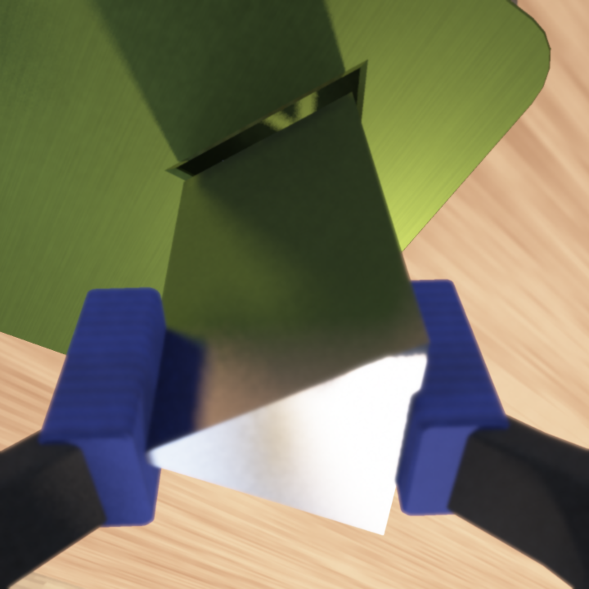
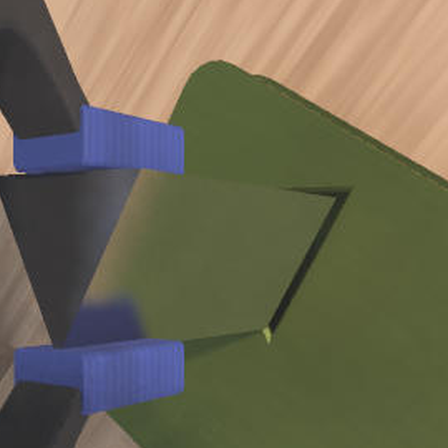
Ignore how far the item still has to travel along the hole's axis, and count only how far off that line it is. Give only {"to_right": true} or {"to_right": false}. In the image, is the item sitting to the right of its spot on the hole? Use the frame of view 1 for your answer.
{"to_right": false}
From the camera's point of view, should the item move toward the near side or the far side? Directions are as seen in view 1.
Toward the near side.
